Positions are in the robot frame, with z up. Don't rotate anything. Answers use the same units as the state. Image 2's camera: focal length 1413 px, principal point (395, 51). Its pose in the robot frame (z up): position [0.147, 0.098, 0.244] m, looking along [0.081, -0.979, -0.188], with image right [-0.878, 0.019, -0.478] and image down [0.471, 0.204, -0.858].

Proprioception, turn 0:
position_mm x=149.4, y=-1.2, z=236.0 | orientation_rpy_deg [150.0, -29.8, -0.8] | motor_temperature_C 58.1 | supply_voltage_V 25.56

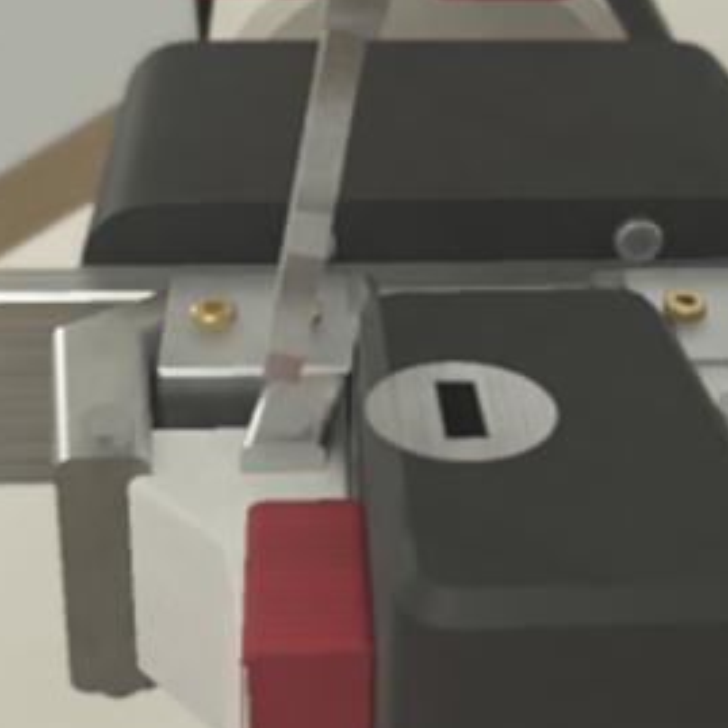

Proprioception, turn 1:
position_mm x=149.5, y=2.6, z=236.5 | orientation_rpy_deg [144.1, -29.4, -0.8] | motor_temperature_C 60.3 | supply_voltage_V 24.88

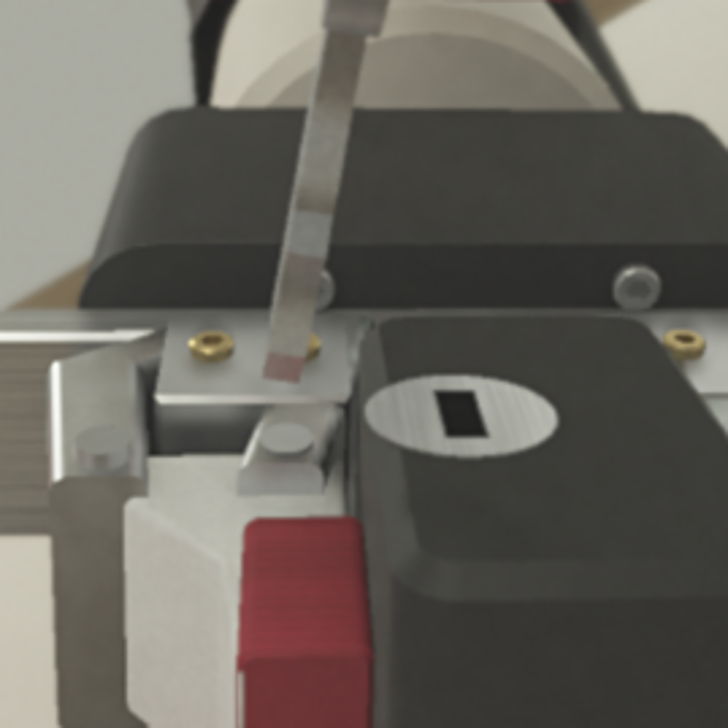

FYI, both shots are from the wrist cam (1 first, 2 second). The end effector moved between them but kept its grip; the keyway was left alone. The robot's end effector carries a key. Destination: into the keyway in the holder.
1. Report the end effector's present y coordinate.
2.6

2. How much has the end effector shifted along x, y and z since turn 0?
x=0.1, y=3.8, z=0.5
